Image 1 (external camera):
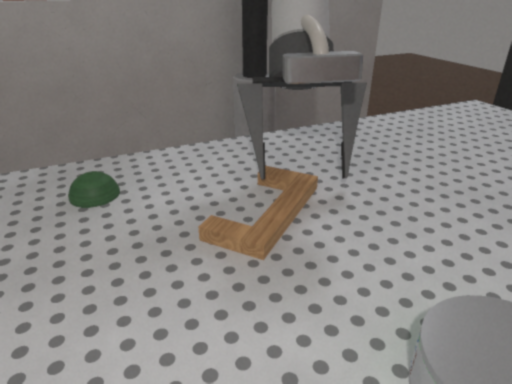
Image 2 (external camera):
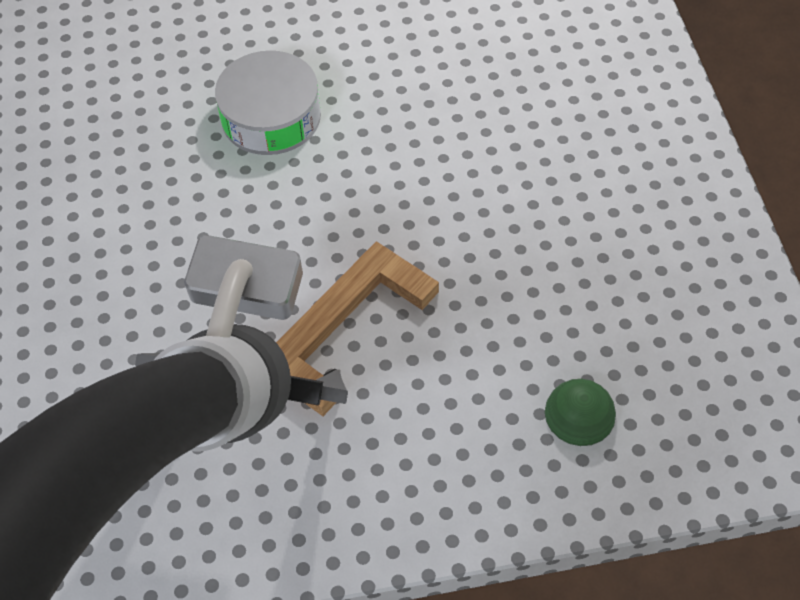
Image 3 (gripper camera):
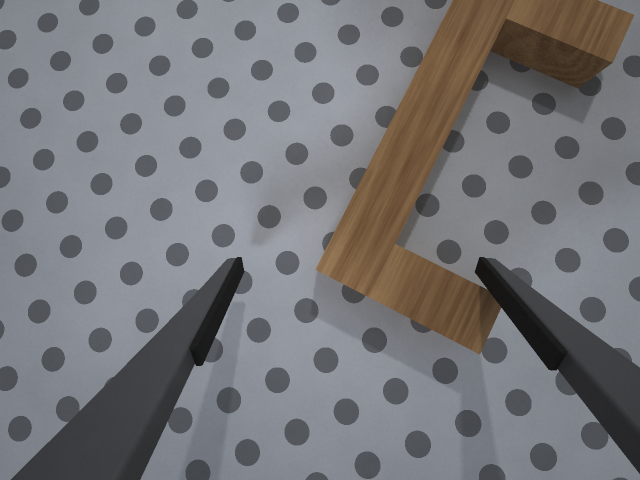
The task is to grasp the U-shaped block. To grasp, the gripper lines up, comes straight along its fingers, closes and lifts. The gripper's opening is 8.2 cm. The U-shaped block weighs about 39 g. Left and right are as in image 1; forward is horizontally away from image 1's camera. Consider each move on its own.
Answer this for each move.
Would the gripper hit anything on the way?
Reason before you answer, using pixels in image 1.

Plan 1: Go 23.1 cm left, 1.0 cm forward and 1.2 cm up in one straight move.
Path of the gripper's tip: (304, 178) to (87, 165)
Height above the table: 1.3 cm to 2.5 cm
After 2.7 cm, a finger hits the U-shaped block at (317, 176).
Answer: Yes.

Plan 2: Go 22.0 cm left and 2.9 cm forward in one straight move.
Path of the gripper's tip: (304, 178) to (106, 167)
Height above the table: 1.3 cm to 1.3 cm
After 2.7 cm, a finger hits the U-shaped block at (317, 176).
Answer: Yes.
